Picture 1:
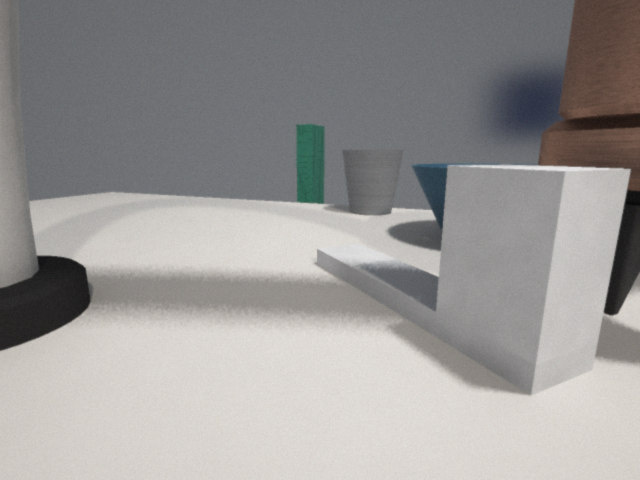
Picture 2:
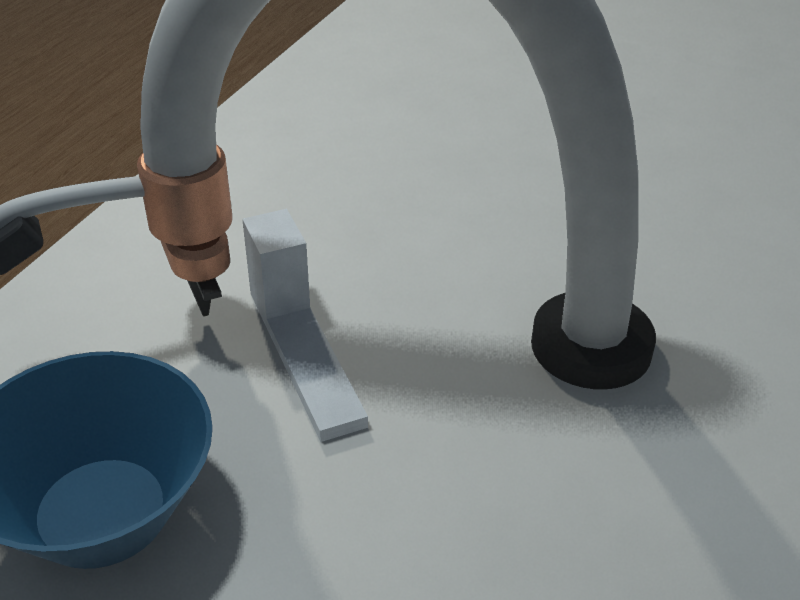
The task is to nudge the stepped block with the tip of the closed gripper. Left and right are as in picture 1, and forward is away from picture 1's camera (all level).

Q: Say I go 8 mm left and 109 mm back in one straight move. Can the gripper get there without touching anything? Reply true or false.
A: false
